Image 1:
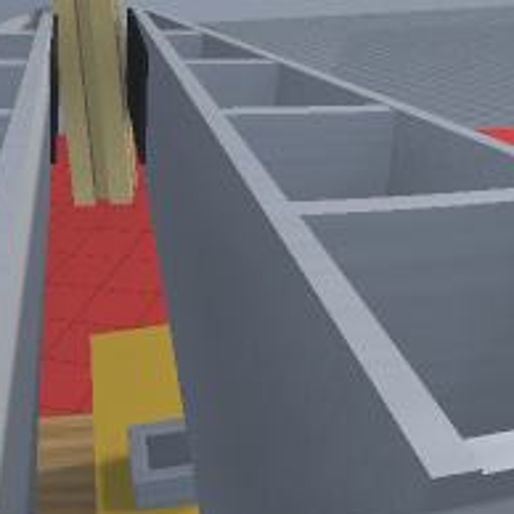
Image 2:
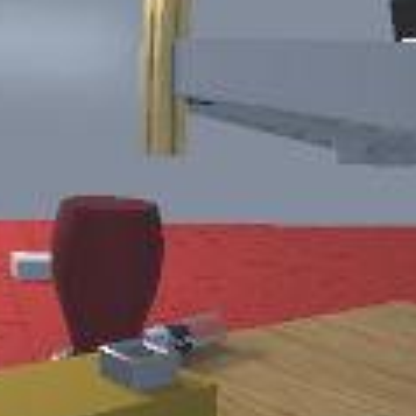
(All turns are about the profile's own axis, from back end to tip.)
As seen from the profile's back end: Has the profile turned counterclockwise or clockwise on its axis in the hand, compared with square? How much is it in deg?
10 degrees clockwise
